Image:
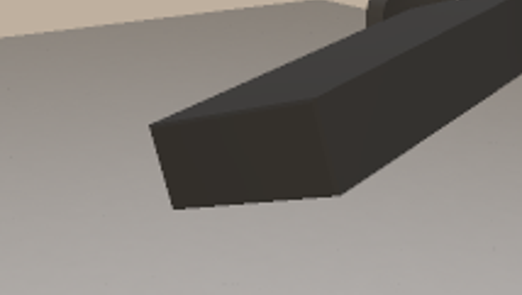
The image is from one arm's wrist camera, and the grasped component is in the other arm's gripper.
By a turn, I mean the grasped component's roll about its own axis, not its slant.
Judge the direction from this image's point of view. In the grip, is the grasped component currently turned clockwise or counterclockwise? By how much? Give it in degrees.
counterclockwise, 19°
